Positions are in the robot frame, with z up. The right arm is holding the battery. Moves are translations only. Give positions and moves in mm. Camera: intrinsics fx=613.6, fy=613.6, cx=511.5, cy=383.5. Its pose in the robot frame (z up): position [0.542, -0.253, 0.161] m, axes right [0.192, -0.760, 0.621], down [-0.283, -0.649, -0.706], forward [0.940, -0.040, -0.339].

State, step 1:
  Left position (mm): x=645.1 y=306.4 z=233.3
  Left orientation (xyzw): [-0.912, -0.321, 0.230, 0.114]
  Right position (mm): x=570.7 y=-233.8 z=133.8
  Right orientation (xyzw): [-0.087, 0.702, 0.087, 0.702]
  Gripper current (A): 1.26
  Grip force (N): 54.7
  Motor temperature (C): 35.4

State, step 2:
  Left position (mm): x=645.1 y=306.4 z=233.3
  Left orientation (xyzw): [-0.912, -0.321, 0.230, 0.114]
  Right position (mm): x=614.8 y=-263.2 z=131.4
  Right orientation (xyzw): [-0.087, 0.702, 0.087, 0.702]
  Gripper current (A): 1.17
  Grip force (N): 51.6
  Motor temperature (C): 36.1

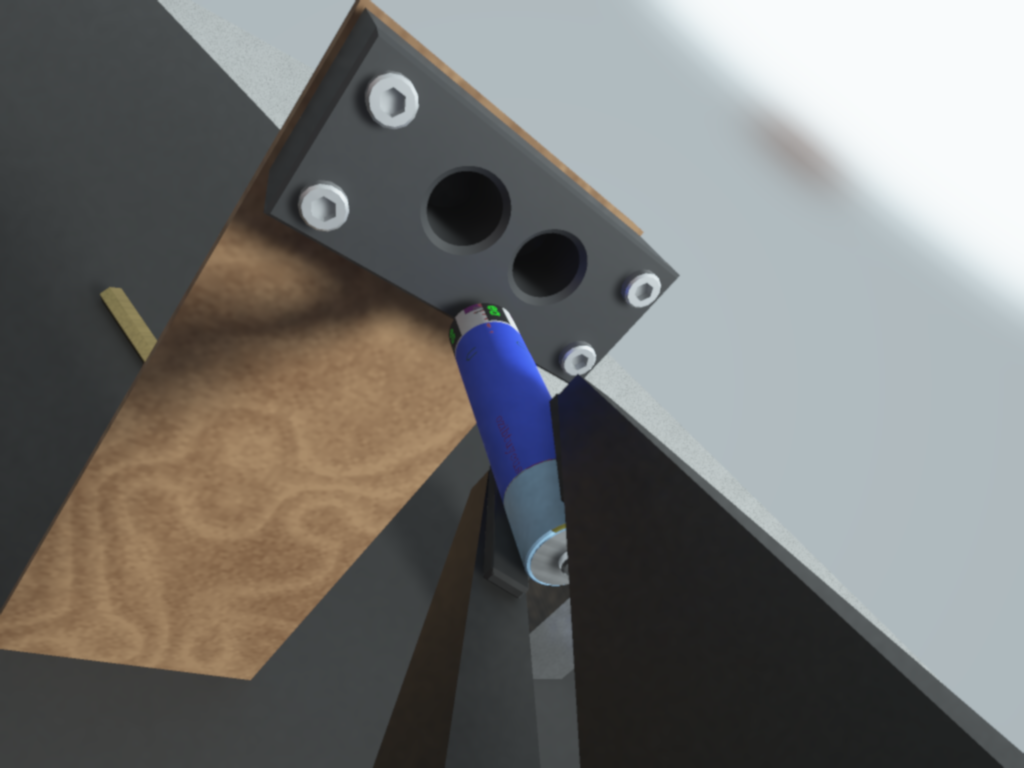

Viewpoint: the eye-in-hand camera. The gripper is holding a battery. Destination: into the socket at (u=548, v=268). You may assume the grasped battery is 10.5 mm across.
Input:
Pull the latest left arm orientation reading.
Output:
[-0.912, -0.321, 0.230, 0.114]
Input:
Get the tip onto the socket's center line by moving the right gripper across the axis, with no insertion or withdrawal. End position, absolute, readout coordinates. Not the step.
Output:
x=616.7 y=-266.1 z=145.1
